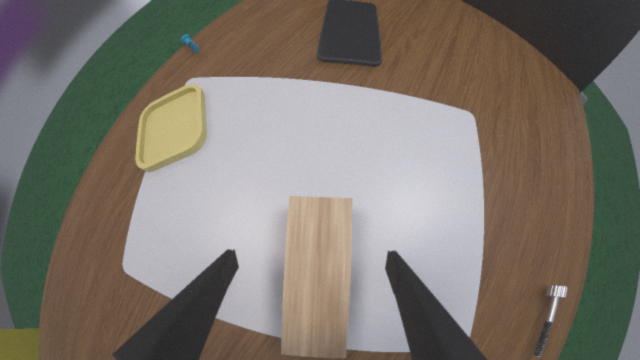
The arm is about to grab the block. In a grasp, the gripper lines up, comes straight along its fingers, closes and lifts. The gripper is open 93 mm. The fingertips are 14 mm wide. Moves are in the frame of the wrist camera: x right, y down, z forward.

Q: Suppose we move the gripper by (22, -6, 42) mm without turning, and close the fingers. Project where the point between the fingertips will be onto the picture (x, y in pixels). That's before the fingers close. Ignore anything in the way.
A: (341, 235)

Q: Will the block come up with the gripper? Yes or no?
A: Yes
